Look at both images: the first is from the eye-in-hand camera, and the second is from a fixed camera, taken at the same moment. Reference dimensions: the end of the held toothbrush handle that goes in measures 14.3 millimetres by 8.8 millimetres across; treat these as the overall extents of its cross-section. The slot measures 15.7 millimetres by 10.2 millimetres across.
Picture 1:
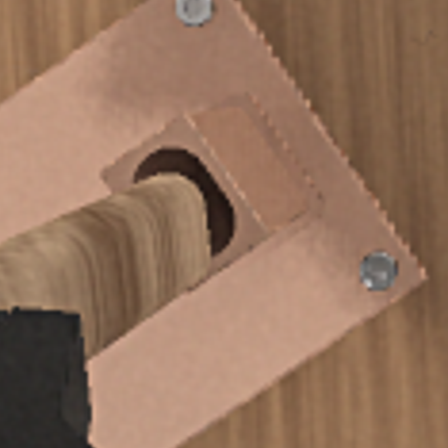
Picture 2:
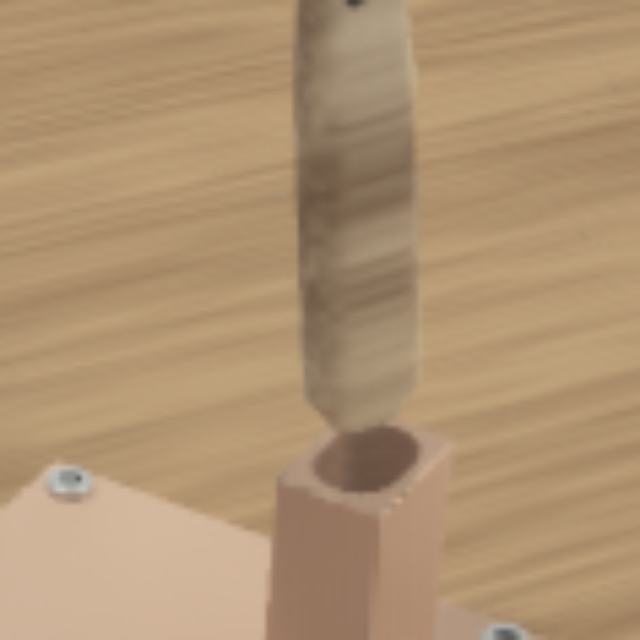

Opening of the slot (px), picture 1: (184,204)
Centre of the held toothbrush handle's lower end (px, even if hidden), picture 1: (183,225)
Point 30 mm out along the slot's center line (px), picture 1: (117,231)
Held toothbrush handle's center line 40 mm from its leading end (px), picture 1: (46,303)
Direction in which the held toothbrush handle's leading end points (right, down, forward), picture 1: [0.12, -0.13, 0.98]
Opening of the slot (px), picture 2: (366,458)
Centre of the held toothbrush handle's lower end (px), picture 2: (363,416)
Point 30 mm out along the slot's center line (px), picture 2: (388,232)
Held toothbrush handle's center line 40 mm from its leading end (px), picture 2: (353,98)
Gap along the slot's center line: 7.0 mm
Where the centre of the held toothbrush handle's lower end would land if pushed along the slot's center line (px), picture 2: (358,468)
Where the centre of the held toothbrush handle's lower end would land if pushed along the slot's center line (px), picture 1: (196,219)
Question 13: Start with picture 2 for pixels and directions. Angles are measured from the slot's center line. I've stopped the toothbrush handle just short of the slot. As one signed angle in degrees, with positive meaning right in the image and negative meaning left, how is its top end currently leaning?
-6°
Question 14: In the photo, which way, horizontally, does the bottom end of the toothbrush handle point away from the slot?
Right
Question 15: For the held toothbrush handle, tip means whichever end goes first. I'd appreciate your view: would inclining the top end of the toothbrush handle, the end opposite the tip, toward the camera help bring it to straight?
Yes
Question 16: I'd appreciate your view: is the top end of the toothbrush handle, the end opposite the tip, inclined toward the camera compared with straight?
No
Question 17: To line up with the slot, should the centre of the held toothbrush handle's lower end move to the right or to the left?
Right
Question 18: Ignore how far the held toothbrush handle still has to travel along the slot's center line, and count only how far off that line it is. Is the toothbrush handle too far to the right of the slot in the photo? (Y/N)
N
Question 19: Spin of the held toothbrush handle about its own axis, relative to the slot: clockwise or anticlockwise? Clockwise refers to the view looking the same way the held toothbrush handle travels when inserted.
Clockwise
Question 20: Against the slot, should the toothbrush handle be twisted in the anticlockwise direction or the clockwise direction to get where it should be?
anticlockwise
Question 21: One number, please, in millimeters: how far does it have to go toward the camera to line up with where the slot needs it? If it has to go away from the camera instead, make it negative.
-2.3 mm
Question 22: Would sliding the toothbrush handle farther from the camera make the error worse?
No
